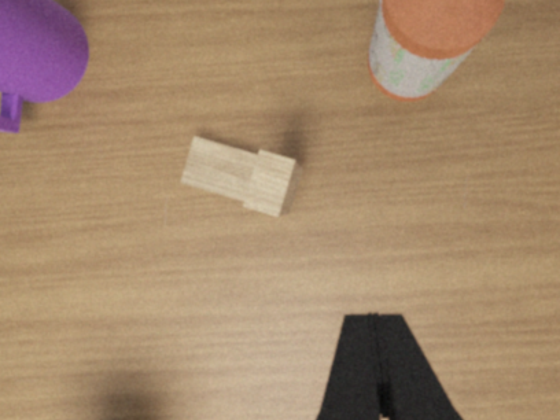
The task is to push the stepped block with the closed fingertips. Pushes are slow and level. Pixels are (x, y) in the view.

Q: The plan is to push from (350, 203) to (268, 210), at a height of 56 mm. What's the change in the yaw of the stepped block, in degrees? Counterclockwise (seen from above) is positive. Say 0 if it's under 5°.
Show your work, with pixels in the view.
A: In the view, it goes mostly left.
The center of mass is at (261, 181). Projected to the push's height, it's at (253, 178).
The push's line passes below the center of mass.
Pushing left, below the center of mass, turns it clockwise.
Answer: -24
